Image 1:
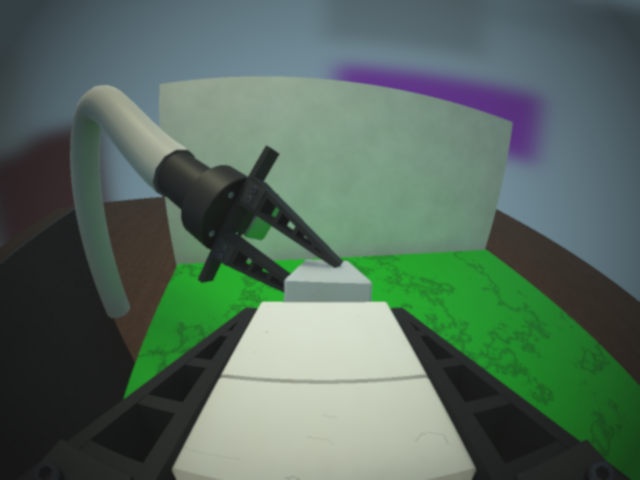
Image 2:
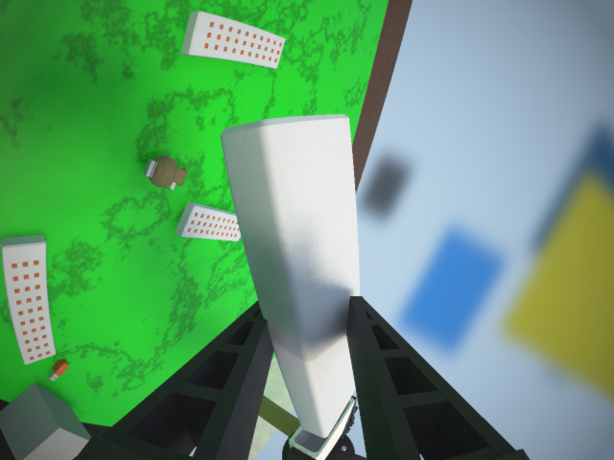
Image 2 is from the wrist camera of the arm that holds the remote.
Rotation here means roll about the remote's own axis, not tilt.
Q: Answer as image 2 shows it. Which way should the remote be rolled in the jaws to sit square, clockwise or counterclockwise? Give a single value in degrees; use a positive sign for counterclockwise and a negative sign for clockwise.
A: 29

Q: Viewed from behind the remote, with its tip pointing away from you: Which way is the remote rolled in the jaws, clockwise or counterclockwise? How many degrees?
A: clockwise, 29 deg

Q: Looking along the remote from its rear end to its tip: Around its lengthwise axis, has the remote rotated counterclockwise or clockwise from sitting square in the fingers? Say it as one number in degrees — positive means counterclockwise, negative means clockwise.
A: -29

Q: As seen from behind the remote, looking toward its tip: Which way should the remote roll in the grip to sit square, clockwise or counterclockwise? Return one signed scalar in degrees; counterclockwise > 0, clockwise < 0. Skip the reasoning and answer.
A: 29
